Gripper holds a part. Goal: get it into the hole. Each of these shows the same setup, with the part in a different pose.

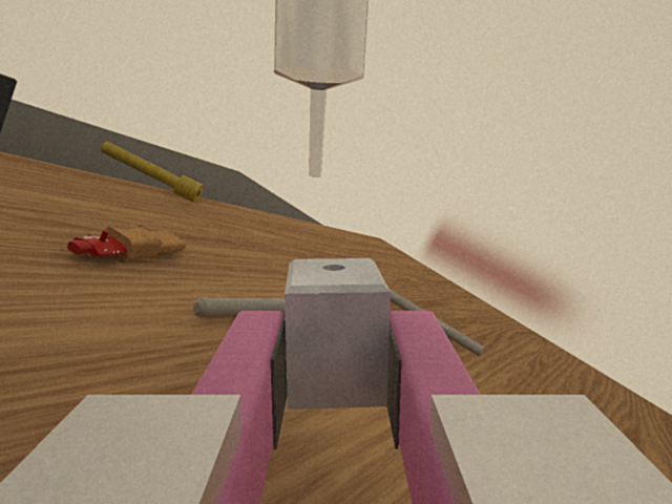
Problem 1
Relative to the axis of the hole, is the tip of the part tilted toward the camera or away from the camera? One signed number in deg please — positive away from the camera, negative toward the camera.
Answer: -2
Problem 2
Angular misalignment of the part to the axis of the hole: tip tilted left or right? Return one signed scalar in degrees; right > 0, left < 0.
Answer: -3
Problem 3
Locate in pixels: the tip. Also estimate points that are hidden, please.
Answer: [314, 176]
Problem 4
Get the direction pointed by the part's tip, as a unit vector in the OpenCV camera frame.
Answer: [-0.05, 0.98, 0.20]
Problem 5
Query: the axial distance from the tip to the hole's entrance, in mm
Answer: 23.2 mm

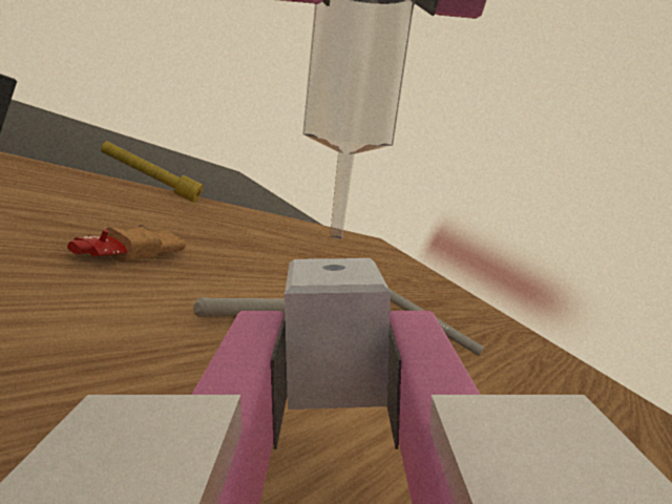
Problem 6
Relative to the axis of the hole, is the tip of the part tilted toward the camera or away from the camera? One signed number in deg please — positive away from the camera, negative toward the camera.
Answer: +3
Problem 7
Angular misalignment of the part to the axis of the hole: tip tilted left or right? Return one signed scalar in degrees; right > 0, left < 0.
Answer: -7
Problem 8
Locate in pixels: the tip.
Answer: [336, 237]
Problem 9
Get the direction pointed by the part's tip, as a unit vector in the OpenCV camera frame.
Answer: [-0.12, 0.95, 0.28]
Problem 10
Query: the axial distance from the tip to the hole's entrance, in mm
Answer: 8.9 mm

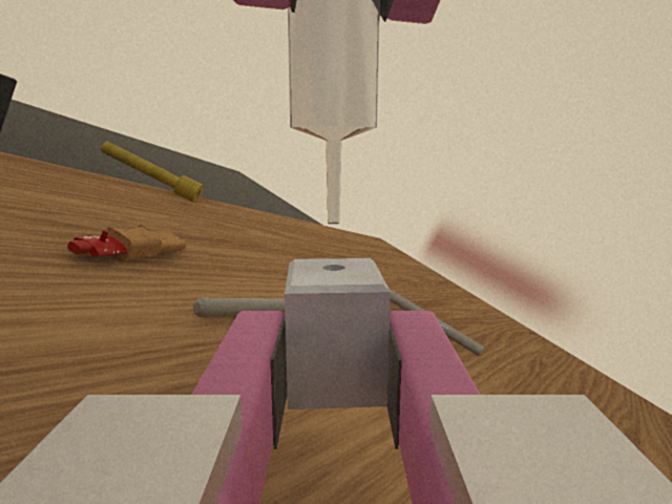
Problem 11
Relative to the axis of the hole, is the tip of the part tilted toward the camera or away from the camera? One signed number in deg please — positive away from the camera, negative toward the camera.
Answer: 0
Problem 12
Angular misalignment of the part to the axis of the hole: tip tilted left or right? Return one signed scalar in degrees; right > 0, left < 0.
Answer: 0
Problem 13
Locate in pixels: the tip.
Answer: [333, 223]
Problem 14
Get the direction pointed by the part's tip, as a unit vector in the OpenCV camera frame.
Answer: [0.00, 0.97, 0.23]
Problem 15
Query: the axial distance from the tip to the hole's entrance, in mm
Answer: 11.5 mm

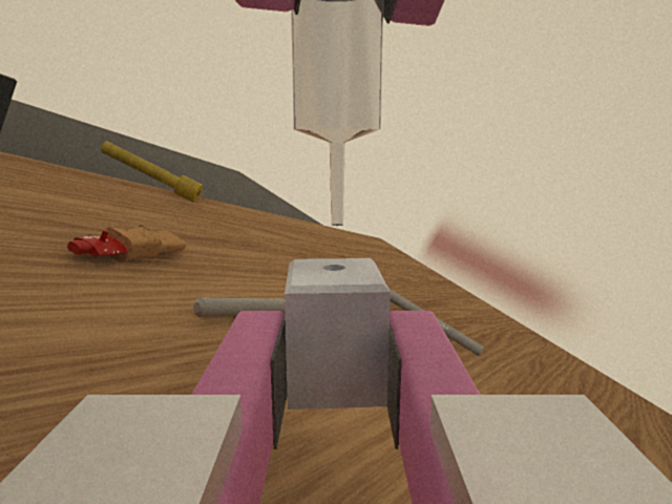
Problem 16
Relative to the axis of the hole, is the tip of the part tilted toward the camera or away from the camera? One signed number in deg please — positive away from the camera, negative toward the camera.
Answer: 0
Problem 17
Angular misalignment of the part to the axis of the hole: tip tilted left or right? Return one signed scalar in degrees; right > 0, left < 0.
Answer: 0
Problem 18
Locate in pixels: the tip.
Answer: [337, 224]
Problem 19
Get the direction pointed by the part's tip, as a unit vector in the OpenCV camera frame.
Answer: [0.00, 0.97, 0.23]
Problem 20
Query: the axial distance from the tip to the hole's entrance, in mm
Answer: 11.1 mm

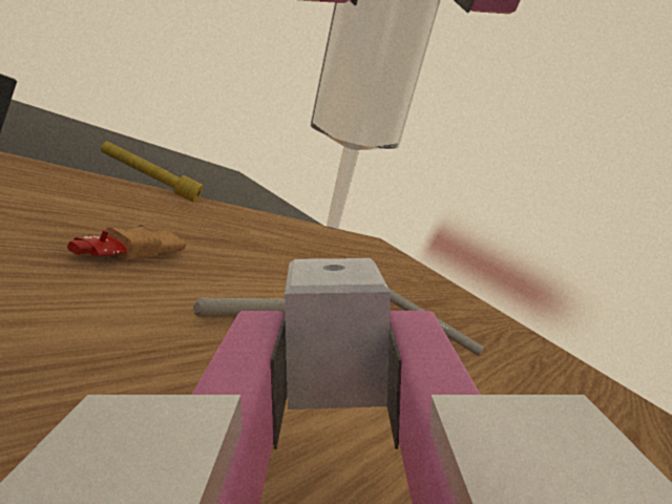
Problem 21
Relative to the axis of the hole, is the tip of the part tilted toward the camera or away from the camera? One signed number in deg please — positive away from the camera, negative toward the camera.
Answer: +11
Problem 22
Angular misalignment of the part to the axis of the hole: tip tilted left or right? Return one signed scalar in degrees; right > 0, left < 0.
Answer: -13
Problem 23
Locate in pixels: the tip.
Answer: [332, 227]
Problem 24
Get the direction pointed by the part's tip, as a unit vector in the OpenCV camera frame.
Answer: [-0.22, 0.89, 0.40]
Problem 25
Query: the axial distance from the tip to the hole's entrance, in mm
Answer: 10.8 mm

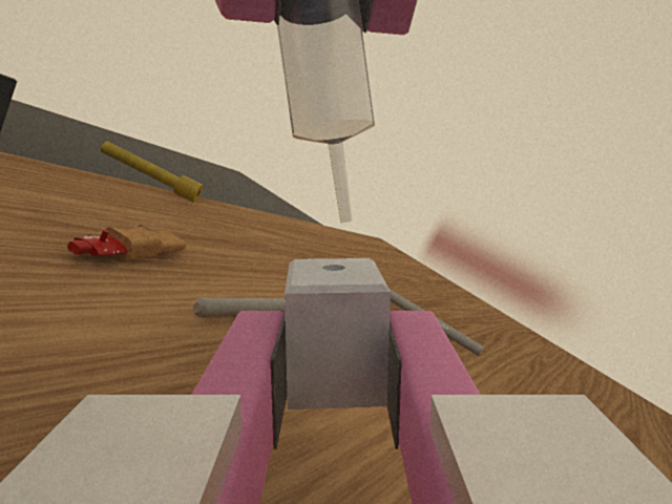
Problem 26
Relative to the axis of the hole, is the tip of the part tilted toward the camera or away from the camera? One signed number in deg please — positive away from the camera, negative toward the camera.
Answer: -11
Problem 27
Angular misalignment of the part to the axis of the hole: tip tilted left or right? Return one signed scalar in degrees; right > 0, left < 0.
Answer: +8
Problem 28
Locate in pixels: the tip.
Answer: [346, 222]
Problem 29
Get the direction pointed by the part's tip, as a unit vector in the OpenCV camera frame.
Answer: [0.14, 0.99, 0.05]
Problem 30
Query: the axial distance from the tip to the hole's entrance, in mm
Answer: 11.5 mm

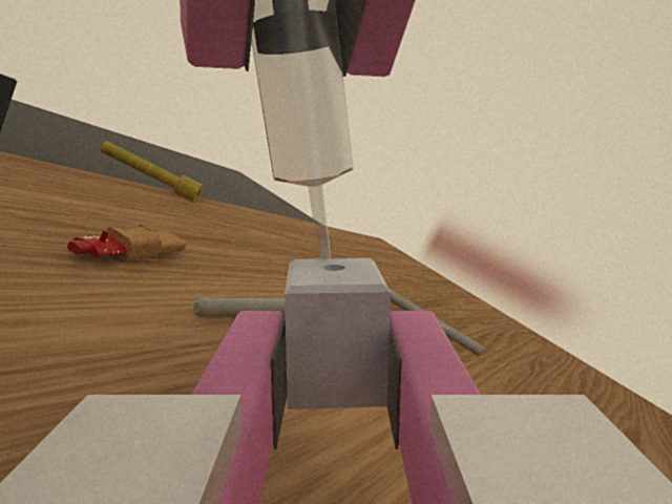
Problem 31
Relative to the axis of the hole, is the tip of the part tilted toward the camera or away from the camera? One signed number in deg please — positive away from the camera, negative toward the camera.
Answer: +3
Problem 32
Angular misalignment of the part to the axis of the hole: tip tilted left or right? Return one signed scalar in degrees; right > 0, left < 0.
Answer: +7
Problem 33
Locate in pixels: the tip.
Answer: [325, 258]
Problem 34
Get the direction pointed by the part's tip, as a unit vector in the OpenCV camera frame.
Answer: [0.12, 0.95, 0.28]
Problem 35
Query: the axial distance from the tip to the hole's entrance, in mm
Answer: 0.4 mm
